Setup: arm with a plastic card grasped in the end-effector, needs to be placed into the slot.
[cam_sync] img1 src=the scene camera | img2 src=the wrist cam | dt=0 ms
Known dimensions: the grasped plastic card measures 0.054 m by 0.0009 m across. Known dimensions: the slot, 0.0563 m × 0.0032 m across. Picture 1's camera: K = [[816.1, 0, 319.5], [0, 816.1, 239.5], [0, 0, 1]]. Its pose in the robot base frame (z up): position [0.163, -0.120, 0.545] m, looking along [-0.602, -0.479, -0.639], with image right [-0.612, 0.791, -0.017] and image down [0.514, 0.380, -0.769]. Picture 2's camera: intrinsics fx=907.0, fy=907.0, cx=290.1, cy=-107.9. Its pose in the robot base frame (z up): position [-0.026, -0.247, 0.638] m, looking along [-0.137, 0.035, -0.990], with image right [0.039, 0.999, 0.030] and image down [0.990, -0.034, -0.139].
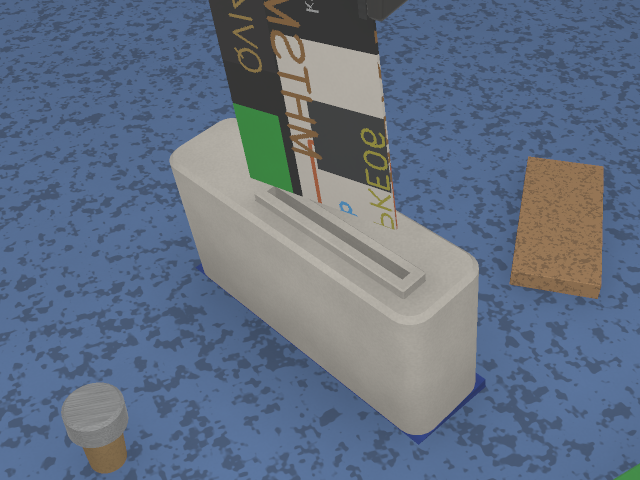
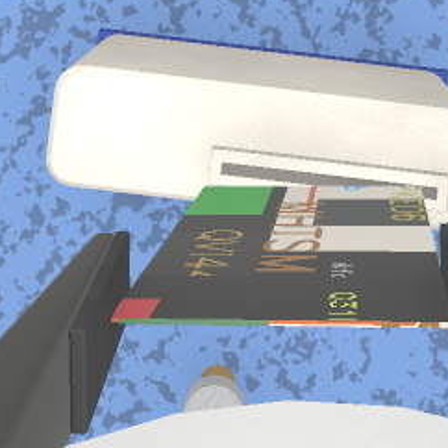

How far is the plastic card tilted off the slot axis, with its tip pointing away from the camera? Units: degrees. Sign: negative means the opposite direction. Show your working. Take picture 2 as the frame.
Tip at x=311, y=187
50 mm back along its center line: x=296, y=250
If it were straight, that would be at x=320, y=269
The difference has a component of 21.7 px nearer to the camera
At about 5.13 px/mm, that's 21.7 / 5.13 = 4.2 mm
Its rear end leans asin(4.2 / 50) = 5° that way, so its tip points further from the camera
Answer: 5

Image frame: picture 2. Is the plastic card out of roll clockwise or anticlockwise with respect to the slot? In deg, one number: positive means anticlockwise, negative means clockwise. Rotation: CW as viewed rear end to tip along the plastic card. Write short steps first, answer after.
Across its tip, its midline runs from x=210, y=187 to x=414, y=187
Matched to the slot, that would run from x=210, y=172 to x=414, y=202
So it's rolled about 8° anticlockwise
Answer: 8

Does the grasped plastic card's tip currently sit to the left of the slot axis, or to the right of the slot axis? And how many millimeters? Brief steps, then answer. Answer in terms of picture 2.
Tip at x=311, y=187, slot at x=329, y=181
Gap along the axis ≈ 7.7 mm
Pushed straight in, it lands at x=310, y=178
Its miss has a component of 18.5 px to the left
Scale that way ≈ 3.87 px/mm
Offset = 18.5 / 3.87 = 4.8 mm
Answer: Left, 4.8 mm

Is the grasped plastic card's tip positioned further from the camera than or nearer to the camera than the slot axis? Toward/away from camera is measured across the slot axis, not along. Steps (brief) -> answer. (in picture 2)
Picture 2: tip at x=311, y=187, slot at x=329, y=181
Picture 1: tip at x=319, y=202, slot at x=333, y=229
Let g be the gap along the axis, d the offset away from picture 2's camera, and s the offset to the right in picture 2
s ≈ -4.8 mm
In picture 2 it looks 0.8 mm out along the axis: 0.3 g + 0.95 d + 0.03 s = 0.8
In picture 1 it looks 8.3 mm out along the axis: 0.72 g - 0.56 d - 0.41 s = 8.3
Solving: g = 7.7 mm, d = -1.4 mm
Answer: Nearer

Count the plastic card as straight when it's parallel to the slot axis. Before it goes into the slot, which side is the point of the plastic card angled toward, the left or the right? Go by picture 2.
It's angled toward the right.

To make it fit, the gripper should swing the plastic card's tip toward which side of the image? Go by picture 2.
Left
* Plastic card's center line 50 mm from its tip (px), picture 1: x=290, y=40
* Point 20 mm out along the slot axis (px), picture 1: x=326, y=177
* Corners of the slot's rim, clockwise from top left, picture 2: x=222, y=162, x=438, y=187, x=436, y=200, x=220, y=174
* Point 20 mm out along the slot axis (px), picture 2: x=334, y=207
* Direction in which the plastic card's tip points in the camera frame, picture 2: [0.08, 0.08, 0.99]
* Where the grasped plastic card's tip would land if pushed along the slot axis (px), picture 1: x=322, y=221
